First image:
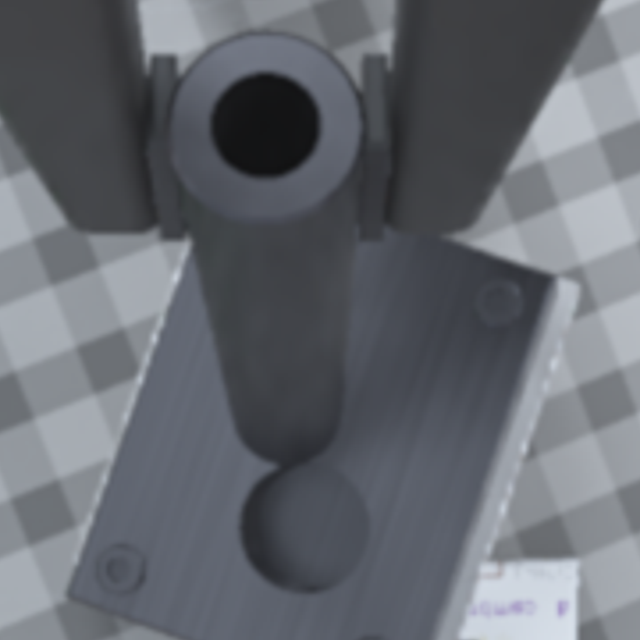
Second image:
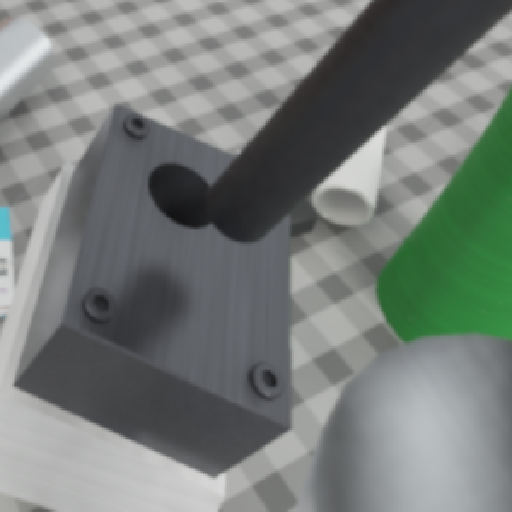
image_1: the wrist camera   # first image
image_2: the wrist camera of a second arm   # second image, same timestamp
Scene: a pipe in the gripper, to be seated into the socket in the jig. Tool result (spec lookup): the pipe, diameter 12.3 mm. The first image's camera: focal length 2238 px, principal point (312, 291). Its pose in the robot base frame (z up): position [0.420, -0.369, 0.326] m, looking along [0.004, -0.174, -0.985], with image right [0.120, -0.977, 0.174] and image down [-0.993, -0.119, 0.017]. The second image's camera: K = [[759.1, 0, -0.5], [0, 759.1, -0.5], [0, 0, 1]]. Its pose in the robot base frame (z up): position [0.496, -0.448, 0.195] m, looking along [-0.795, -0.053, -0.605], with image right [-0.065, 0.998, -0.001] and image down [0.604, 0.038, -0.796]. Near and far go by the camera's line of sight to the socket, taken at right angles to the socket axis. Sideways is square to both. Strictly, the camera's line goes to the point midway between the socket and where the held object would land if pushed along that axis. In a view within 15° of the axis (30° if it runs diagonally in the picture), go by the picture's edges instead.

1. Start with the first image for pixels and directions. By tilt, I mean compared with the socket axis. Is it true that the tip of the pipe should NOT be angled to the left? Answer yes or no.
yes
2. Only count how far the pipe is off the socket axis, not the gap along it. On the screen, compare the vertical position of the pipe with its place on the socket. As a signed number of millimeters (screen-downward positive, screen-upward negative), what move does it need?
+13 mm
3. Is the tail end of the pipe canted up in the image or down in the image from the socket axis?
Up
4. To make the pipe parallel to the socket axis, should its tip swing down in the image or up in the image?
Up
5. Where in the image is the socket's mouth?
(304, 527)
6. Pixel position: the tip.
(286, 410)
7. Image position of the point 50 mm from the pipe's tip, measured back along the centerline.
(280, 324)
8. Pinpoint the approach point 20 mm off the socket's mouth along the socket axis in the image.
(282, 531)
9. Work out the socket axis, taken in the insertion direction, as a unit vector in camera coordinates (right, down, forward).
[0.11, 0.08, 0.99]
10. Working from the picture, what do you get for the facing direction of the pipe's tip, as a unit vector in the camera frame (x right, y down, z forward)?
[0.00, 0.21, 0.98]
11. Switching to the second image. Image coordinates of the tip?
(237, 210)
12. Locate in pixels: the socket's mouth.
(182, 194)
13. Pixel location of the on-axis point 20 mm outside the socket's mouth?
(229, 137)
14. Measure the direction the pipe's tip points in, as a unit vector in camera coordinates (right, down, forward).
[-0.18, 0.64, 0.75]
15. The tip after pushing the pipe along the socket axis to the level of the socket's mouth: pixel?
(198, 253)
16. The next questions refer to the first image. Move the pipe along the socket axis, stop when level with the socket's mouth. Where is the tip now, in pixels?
(303, 414)
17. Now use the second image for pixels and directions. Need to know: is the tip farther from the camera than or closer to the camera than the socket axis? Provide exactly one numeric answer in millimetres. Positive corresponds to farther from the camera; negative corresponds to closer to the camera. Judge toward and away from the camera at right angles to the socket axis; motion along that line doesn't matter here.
-9
